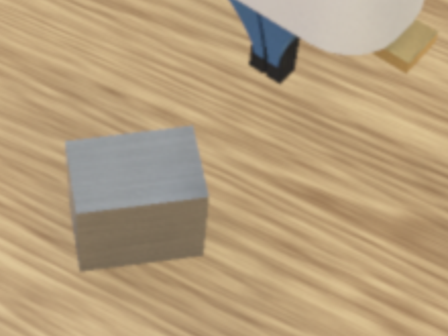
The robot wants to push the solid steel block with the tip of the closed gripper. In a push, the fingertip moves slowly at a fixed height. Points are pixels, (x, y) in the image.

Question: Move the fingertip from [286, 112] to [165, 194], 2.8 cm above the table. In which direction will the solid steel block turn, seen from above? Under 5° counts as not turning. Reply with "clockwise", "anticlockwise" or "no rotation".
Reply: clockwise
